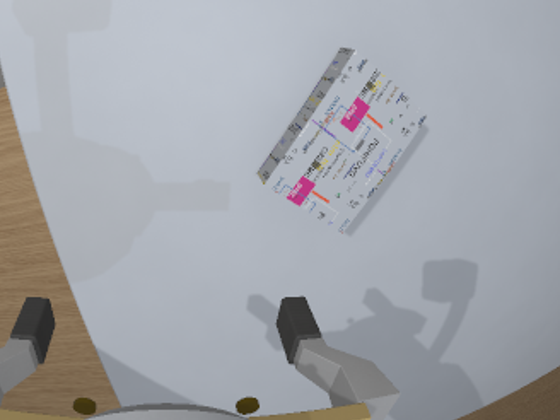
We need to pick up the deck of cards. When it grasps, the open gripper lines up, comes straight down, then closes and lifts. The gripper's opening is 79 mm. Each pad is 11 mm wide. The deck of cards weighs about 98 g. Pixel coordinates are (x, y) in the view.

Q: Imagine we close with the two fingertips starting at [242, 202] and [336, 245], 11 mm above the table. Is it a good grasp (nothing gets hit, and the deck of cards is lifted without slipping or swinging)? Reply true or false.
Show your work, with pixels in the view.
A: Way in: clear.
Between the pads: nothing. They close 7 mm to the side of it.
Answer: false
